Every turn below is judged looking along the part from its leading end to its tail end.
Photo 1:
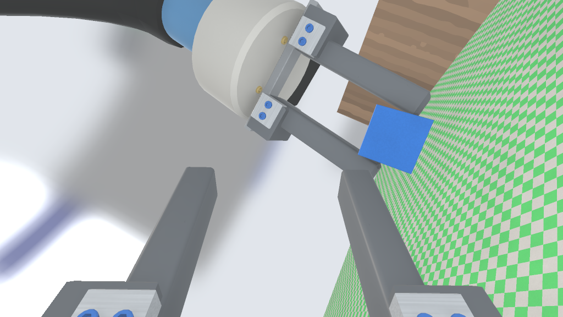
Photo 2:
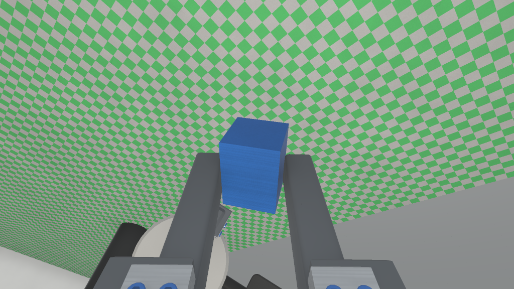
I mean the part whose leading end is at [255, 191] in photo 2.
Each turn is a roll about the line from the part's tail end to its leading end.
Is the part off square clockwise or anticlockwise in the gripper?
anticlockwise
